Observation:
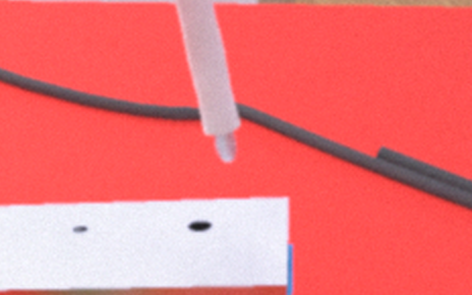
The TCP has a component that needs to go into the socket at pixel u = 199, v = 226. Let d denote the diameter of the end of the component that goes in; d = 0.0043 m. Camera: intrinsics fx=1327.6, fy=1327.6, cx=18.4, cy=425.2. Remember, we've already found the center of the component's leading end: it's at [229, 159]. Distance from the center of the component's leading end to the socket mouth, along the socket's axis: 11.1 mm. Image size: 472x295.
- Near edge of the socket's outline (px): [200, 231]
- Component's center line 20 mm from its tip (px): [209, 68]
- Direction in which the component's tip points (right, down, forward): [0.28, 0.82, 0.49]
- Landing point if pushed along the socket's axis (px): [230, 207]

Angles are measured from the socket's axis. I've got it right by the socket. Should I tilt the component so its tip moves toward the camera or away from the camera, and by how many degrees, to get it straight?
Tip away from the camera, 4°

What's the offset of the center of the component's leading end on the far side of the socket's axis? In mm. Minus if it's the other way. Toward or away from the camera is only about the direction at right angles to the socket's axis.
7.7

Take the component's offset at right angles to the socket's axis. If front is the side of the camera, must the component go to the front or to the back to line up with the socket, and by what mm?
To the front, 7.7 mm.

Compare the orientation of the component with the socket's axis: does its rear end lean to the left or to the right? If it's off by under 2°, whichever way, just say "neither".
Left
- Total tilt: 11°
